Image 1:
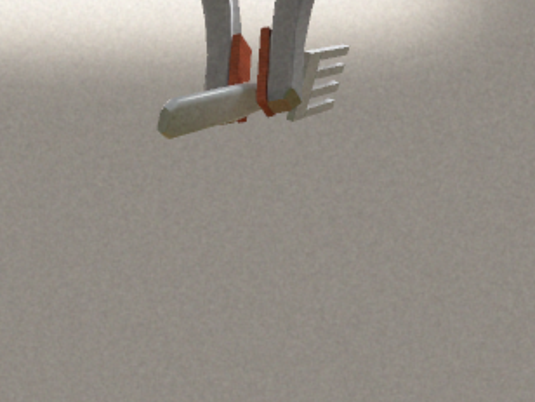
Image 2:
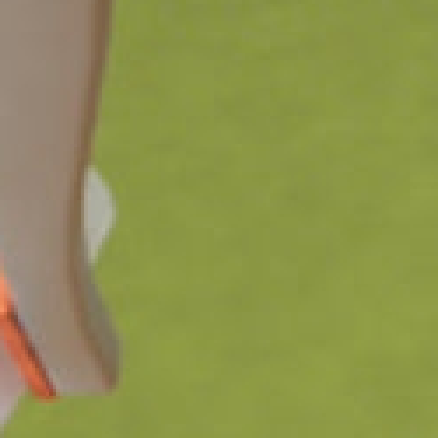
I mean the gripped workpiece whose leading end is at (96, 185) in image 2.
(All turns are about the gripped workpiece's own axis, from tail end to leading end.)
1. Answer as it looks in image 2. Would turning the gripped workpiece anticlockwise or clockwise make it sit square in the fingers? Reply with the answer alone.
clockwise

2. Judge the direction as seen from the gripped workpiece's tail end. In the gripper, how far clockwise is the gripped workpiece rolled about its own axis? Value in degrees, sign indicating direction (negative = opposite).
-27.8

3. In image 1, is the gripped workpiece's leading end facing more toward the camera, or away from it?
toward
